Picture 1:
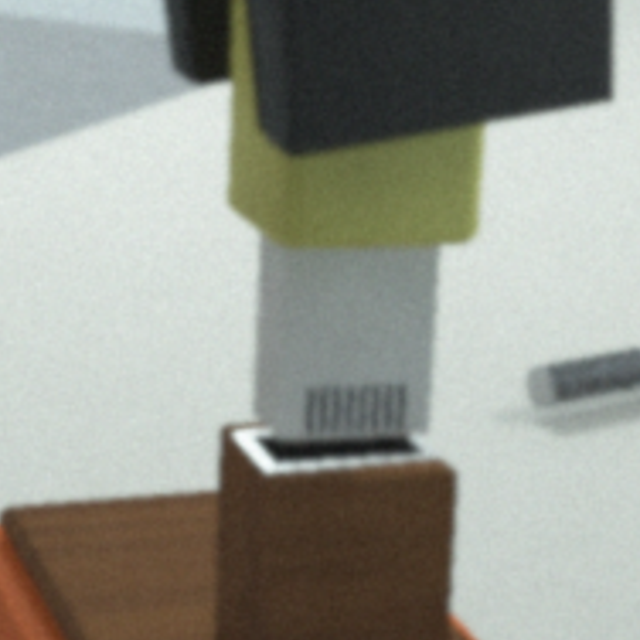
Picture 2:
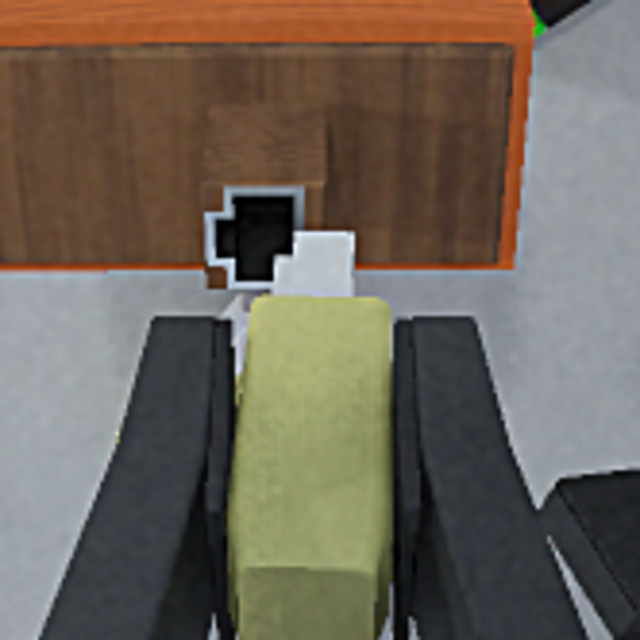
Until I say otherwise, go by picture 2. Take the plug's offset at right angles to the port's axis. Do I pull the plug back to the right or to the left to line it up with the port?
left
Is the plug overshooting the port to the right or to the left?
right
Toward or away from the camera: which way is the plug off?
Away from the camera
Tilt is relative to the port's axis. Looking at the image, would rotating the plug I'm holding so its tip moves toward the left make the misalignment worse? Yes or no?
No
